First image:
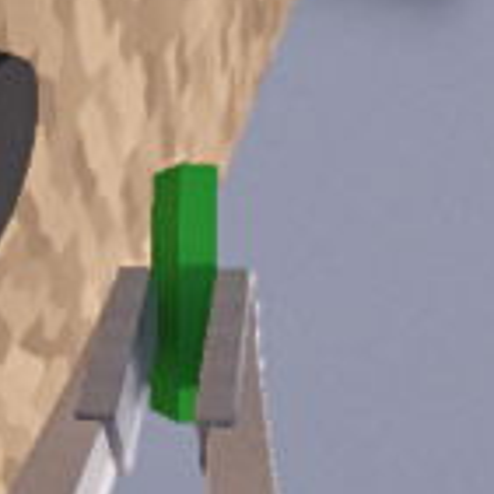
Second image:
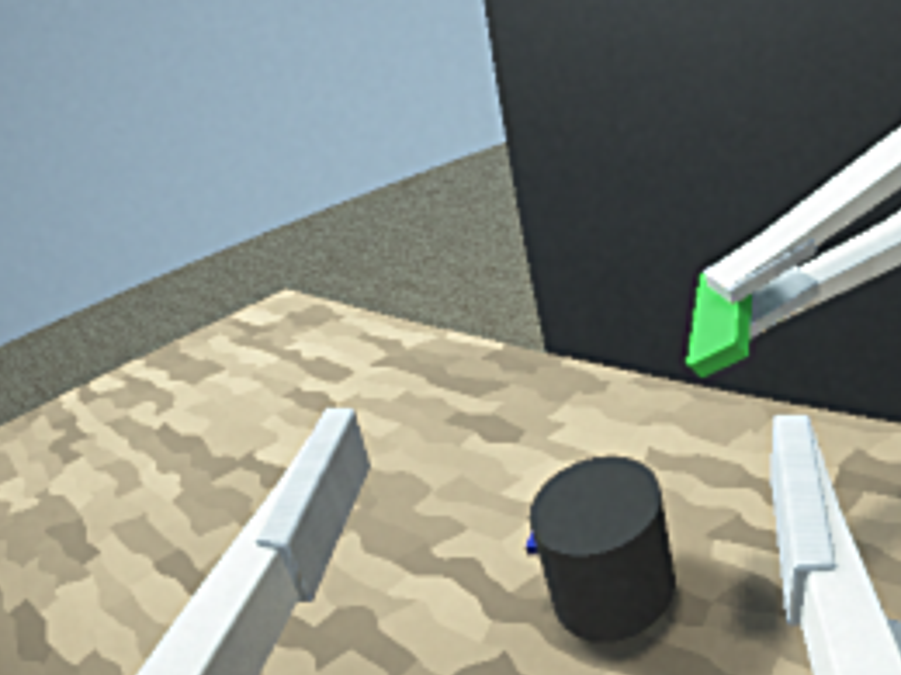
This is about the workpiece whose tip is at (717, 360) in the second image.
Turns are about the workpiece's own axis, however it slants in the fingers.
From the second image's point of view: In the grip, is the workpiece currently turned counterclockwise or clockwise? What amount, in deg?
counterclockwise, 27°
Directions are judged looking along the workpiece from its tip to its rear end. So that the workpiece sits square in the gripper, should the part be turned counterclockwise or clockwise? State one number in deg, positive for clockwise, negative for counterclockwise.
27
